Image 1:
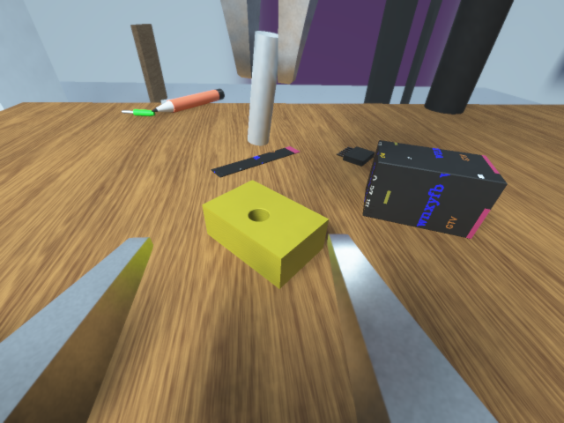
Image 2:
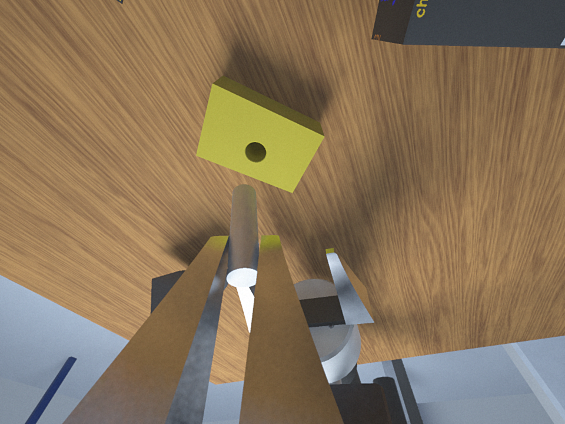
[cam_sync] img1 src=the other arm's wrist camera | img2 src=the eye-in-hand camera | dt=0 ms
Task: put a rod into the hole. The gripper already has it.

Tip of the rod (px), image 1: (258, 140)
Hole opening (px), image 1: (259, 214)
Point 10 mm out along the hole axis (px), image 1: (258, 200)
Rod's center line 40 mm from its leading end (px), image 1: (267, 45)
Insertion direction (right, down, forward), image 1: [-0.04, 0.80, 0.60]
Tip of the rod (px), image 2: (244, 193)
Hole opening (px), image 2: (255, 152)
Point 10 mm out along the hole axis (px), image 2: (253, 159)
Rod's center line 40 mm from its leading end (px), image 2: (243, 268)
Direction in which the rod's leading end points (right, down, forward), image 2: [-0.12, -0.66, 0.74]
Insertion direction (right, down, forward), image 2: [0.02, -0.63, 0.78]
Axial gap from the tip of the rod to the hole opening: 46 mm
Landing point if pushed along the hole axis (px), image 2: (255, 151)
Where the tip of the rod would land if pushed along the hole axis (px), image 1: (259, 213)

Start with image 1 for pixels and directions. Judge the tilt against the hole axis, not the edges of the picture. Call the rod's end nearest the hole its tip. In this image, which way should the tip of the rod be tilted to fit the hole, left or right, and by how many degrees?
Right, 6 degrees

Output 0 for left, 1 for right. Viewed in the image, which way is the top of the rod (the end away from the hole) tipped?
1

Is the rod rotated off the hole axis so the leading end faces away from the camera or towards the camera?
Away

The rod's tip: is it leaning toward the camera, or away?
away

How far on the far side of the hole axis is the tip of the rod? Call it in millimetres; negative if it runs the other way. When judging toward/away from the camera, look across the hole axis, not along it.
+1

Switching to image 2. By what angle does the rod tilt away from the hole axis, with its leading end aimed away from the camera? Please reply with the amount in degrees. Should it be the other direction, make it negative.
0
